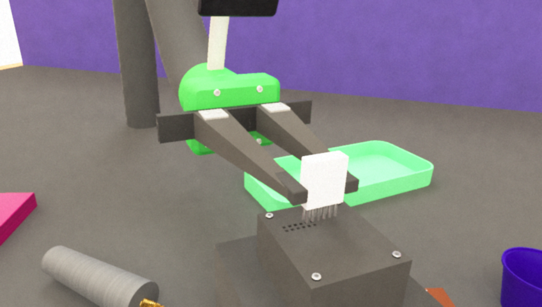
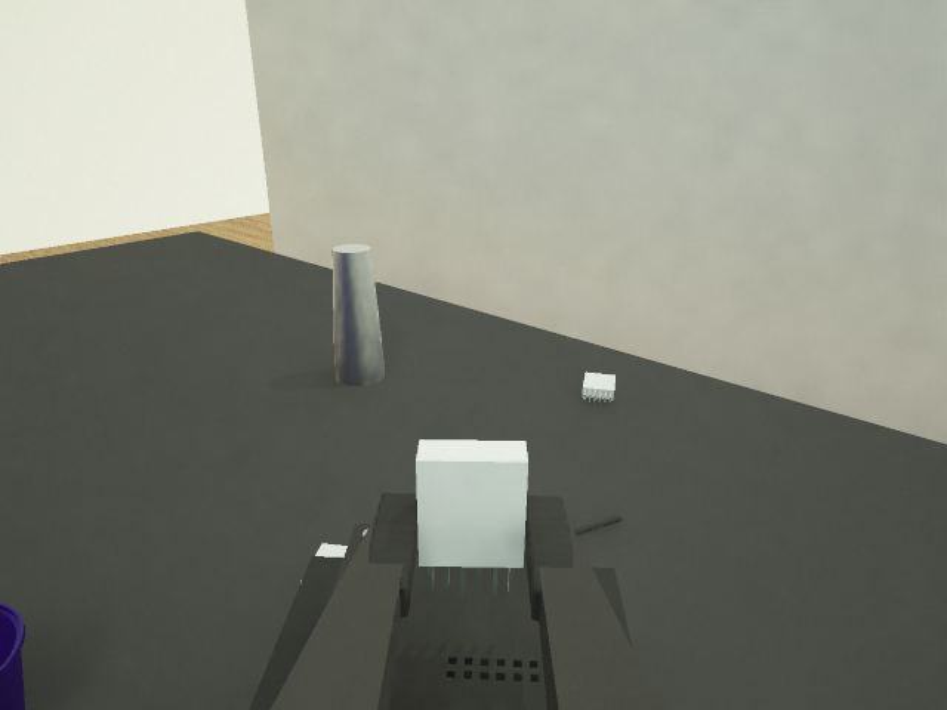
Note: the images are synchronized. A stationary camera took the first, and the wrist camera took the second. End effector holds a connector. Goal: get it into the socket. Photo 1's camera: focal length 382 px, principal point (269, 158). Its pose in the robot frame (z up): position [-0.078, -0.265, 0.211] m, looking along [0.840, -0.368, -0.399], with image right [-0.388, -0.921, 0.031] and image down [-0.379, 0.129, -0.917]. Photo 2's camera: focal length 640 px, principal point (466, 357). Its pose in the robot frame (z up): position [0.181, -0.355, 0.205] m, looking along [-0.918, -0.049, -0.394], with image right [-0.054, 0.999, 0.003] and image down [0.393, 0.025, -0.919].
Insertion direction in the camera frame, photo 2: [0.00, 0.92, 0.39]
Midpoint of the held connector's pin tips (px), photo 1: (319, 217)
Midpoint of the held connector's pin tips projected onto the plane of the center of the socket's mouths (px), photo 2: (470, 626)
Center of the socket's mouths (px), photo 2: (492, 668)

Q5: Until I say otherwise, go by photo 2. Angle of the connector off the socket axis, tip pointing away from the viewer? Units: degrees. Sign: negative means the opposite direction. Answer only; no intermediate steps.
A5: -1
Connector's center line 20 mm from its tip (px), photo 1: (322, 184)

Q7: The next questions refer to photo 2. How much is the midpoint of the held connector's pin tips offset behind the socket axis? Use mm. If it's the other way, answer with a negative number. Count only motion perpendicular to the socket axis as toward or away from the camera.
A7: +11

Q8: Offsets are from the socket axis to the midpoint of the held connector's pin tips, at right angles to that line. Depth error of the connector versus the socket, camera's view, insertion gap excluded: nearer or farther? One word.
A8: farther

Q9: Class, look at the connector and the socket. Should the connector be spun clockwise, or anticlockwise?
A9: clockwise

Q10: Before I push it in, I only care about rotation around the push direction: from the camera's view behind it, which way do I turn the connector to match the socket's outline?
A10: Clockwise
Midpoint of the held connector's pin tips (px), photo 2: (470, 588)

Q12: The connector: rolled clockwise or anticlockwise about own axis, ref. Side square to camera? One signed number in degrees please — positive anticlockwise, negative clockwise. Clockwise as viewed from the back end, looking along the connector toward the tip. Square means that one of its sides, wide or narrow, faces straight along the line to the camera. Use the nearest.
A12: 0
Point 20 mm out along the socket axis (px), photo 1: (301, 194)
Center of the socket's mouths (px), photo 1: (299, 225)
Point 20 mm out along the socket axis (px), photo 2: (494, 595)
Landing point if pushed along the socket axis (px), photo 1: (317, 235)
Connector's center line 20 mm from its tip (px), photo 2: (471, 513)

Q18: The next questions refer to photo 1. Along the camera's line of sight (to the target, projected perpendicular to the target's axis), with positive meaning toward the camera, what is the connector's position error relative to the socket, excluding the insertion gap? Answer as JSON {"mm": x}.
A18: {"mm": 7}
